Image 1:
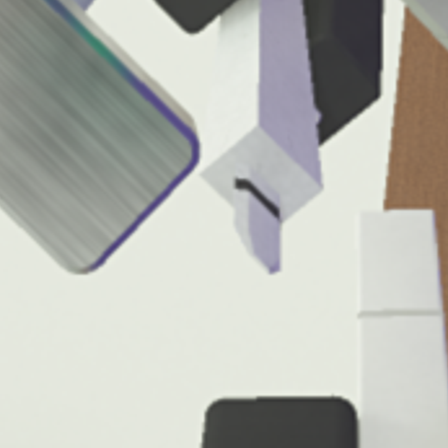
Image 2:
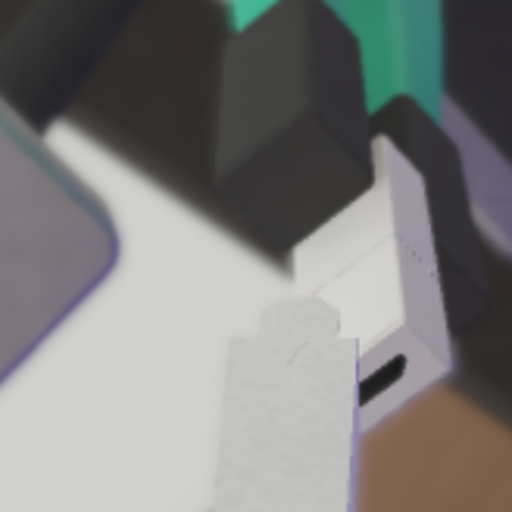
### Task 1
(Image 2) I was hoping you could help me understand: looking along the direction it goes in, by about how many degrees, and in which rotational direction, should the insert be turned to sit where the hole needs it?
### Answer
39° counterclockwise

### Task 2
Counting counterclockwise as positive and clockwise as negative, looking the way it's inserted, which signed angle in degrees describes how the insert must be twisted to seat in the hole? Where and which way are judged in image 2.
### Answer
39°

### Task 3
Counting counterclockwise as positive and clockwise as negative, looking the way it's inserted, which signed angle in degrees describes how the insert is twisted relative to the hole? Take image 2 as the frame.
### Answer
-39°

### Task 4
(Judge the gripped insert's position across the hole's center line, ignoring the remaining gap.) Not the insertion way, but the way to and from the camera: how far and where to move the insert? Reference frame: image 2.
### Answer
9 mm farther from the camera

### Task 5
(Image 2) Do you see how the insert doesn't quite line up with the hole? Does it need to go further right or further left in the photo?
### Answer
It needs to go further right.

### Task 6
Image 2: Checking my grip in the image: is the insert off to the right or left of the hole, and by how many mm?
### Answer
Left, 5 mm

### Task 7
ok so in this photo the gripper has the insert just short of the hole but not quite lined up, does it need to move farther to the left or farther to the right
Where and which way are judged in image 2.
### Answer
farther to the right

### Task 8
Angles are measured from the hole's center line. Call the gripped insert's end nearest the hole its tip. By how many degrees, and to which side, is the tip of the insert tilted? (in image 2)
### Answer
2° to the right

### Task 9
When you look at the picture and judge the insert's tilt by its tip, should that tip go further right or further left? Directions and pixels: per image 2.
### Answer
The tip should go further left.
